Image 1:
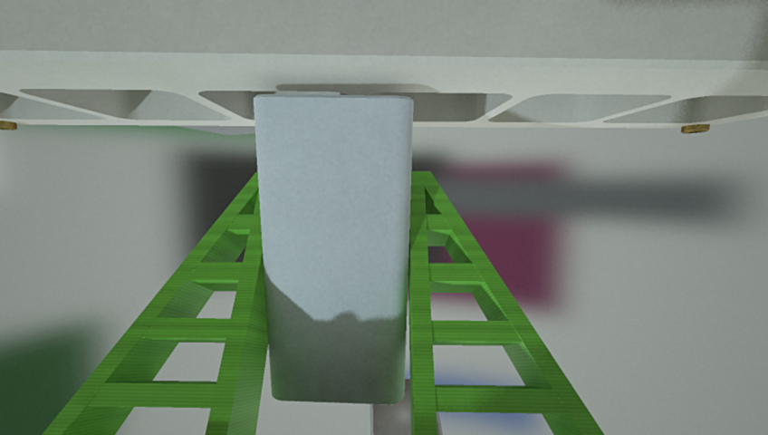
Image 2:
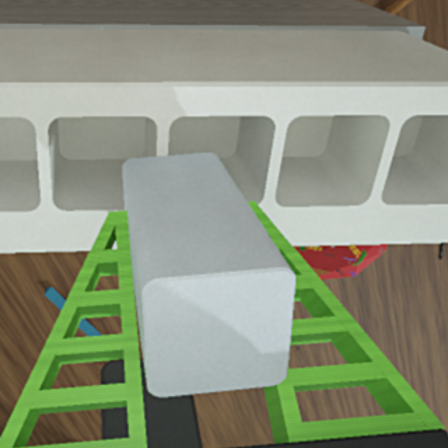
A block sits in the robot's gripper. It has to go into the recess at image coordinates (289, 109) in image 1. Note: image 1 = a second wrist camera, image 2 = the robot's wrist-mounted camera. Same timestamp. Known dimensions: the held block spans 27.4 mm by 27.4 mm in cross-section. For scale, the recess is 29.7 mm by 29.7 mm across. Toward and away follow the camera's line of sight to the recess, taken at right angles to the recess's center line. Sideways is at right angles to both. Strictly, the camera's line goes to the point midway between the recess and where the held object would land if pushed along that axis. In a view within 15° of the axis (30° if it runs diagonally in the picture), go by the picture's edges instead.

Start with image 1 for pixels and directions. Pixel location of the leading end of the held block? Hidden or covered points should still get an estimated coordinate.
(343, 106)
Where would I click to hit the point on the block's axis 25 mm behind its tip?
(344, 225)
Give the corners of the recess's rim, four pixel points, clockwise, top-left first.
(189, 90), (349, 91), (356, 121), (248, 120)
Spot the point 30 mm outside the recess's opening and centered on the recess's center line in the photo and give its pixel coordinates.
(293, 236)
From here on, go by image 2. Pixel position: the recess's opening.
(218, 164)
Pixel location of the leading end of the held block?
(171, 198)
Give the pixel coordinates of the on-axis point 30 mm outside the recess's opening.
(246, 223)
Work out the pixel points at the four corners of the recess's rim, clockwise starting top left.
(169, 116), (277, 115), (262, 207), (164, 209)
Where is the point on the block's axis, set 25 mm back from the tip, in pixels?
(186, 243)
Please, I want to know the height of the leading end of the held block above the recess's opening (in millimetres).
2
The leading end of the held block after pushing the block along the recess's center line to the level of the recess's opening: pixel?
(170, 196)
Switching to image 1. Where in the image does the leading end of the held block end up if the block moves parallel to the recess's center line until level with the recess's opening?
(342, 98)
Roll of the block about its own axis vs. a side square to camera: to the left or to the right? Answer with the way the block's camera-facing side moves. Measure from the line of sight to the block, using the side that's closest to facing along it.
left
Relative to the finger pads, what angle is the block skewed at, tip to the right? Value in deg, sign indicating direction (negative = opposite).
1
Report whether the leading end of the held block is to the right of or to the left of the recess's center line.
right
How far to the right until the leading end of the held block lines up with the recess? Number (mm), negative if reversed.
-11
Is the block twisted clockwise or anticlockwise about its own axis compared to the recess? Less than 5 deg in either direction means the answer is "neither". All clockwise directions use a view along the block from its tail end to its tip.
neither
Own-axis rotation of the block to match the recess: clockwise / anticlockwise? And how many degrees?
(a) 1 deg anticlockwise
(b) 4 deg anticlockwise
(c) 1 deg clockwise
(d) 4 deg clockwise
d
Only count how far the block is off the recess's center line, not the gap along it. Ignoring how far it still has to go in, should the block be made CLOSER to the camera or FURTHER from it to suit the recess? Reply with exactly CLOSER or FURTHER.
FURTHER
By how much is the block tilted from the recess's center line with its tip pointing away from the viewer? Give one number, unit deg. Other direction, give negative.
-5
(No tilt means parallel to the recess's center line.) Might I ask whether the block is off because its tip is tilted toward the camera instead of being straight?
Yes
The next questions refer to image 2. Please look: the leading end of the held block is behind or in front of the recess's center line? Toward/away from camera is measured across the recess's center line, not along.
behind
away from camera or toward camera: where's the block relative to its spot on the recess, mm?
away from camera, 5 mm
